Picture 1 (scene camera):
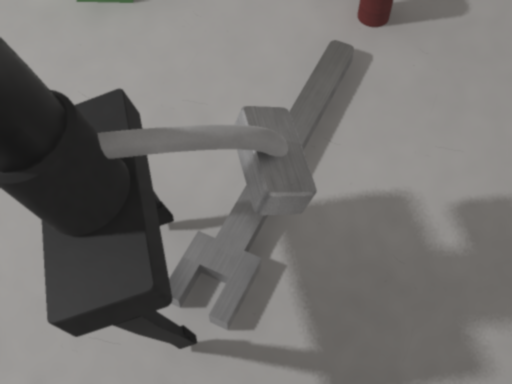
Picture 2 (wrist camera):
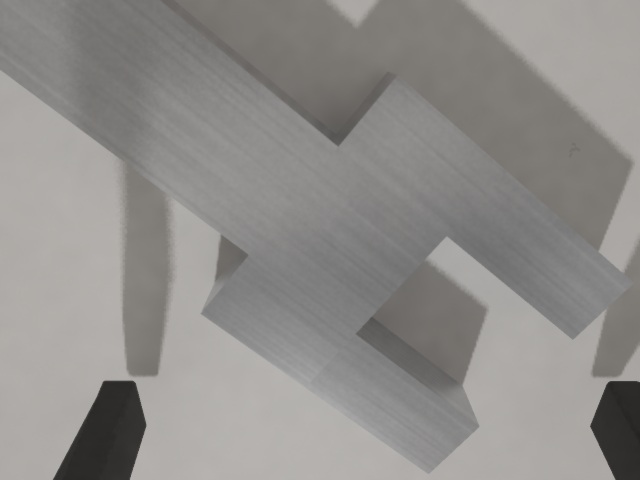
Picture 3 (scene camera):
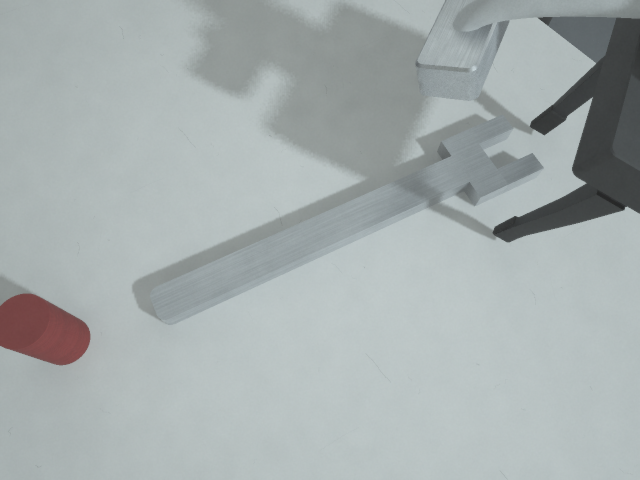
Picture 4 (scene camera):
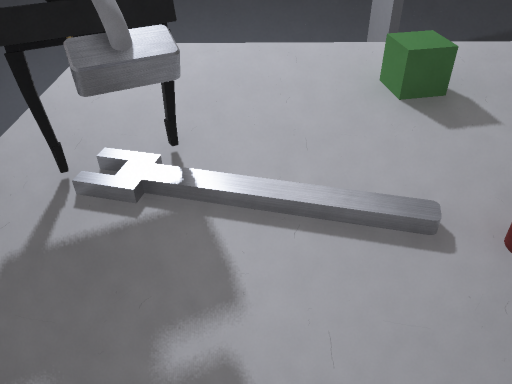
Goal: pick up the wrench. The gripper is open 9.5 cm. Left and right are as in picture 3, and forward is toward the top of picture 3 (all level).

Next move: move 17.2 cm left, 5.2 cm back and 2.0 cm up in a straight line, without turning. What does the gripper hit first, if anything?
The wrench
